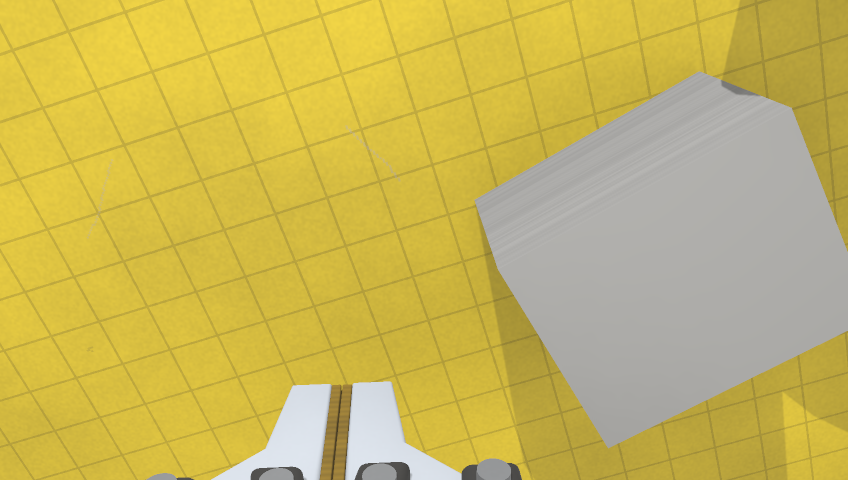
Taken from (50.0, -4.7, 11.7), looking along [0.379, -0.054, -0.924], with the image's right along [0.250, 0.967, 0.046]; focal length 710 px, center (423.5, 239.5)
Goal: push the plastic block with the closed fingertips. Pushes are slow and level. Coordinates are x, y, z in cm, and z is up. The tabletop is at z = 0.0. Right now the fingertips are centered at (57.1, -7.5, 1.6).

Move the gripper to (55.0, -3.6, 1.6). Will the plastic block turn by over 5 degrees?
Yes.
